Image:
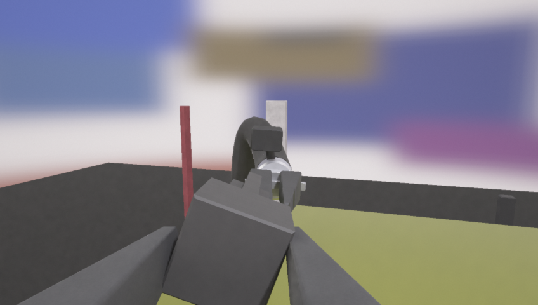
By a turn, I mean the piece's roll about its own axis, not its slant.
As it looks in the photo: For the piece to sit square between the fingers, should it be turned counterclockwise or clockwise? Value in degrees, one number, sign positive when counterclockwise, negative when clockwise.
20.4
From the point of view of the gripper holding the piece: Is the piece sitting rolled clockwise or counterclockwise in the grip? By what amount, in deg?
20.4° clockwise
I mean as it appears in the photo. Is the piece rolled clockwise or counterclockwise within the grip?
Clockwise
